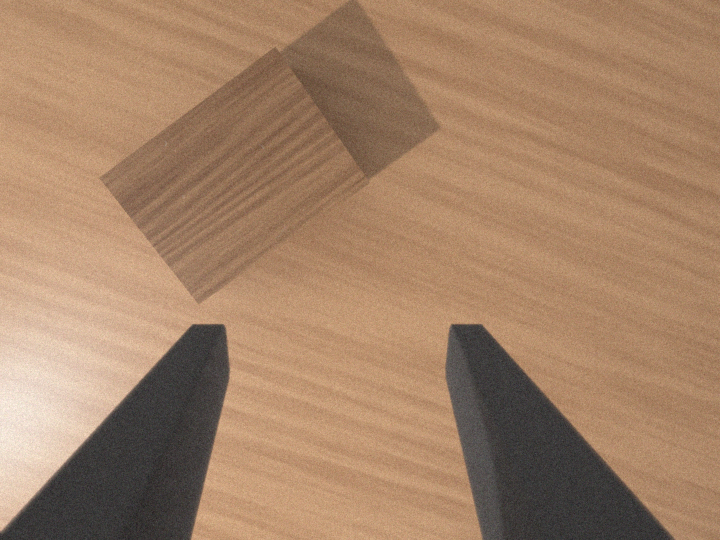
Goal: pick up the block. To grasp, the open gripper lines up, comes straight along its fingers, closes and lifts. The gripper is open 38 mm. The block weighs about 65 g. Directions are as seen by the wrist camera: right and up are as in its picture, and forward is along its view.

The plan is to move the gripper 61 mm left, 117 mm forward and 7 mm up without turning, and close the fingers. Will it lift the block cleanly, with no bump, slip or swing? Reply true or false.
false

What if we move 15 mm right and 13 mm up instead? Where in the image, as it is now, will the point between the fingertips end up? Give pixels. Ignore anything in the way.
(425, 273)

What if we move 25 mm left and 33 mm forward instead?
(233, 329)

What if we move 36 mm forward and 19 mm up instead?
(344, 246)

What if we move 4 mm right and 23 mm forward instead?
(361, 334)
